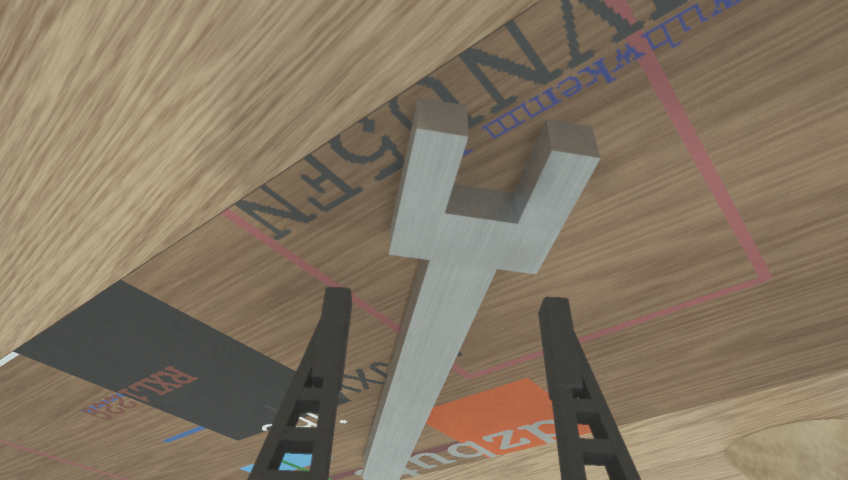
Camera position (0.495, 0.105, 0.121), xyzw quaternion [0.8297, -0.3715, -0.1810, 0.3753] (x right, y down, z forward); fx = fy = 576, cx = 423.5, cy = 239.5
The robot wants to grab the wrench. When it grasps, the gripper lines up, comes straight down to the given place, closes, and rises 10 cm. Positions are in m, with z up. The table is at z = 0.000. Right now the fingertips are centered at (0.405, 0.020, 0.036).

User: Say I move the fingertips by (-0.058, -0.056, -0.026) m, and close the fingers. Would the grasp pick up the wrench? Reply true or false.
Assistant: true
